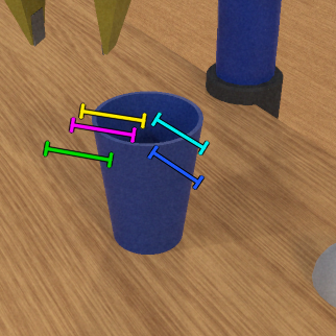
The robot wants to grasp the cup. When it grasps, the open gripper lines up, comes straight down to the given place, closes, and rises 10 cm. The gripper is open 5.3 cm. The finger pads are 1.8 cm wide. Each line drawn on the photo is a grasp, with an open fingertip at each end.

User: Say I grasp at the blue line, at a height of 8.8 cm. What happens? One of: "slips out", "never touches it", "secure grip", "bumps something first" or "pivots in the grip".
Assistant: secure grip
